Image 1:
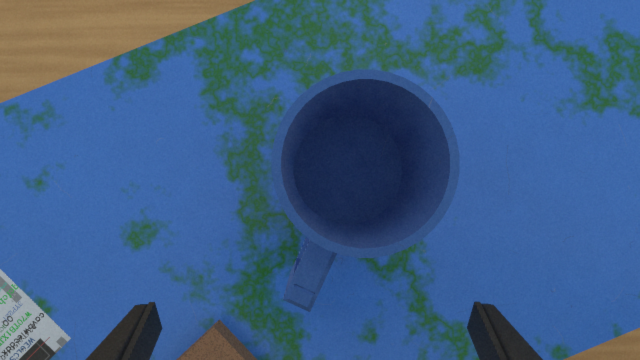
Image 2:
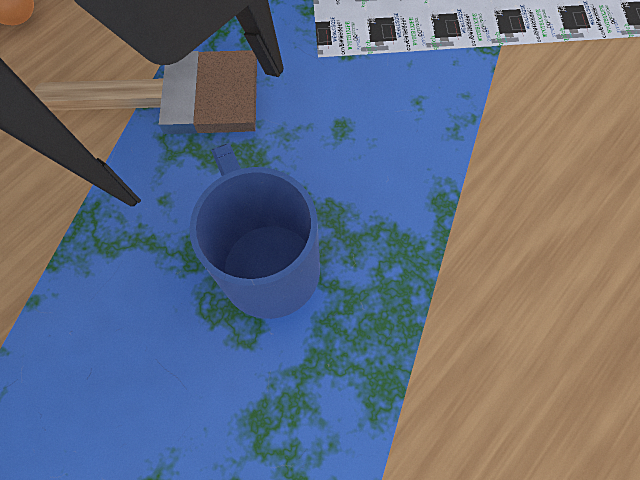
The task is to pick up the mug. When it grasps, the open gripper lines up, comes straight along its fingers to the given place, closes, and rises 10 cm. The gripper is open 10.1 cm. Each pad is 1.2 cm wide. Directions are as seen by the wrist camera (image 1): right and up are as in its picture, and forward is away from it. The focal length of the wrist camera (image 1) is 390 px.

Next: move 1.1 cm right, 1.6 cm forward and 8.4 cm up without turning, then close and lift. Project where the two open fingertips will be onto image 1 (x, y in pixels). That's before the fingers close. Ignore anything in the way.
(207, 70) and (482, 71)

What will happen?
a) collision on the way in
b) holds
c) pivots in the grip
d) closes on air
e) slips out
e

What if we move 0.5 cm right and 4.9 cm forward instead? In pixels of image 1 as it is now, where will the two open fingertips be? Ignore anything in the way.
(214, 276) and (438, 276)

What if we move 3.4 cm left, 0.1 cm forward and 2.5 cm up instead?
(56, 238) and (365, 238)

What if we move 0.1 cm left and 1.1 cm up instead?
(156, 281) and (466, 280)
